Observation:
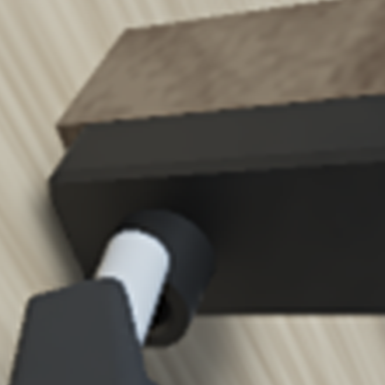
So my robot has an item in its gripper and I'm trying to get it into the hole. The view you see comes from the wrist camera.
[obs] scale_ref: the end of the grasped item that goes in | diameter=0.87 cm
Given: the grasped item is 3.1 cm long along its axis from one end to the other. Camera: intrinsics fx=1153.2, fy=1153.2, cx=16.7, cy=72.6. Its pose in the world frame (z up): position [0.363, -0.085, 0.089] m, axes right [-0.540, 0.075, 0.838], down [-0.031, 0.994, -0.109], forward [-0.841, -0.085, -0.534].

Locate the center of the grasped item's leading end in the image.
x=138, y=256

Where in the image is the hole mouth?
x=136, y=306

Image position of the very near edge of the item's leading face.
x=148, y=236

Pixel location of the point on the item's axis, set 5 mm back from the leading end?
x=128, y=280

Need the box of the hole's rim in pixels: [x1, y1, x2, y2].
[105, 280, 167, 332]

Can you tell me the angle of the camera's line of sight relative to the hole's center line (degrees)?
47°

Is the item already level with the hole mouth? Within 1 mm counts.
yes

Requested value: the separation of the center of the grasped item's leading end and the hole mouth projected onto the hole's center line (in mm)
0.6 mm

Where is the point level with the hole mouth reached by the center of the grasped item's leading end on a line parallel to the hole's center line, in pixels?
x=139, y=253

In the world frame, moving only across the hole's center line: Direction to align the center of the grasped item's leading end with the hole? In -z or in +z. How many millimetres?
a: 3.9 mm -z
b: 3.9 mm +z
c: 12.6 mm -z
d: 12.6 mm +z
a

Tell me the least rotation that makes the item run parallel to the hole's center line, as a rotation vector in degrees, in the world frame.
[-2, 3, -4]

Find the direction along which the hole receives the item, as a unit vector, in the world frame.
[-0.84, -0.54, 0.00]

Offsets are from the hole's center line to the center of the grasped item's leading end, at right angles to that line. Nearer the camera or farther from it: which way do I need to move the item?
Farther from it.

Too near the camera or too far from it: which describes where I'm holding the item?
Too near the camera.

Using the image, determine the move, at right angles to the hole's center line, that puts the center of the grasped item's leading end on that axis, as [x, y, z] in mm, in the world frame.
[-5.1, 8.1, -3.9]
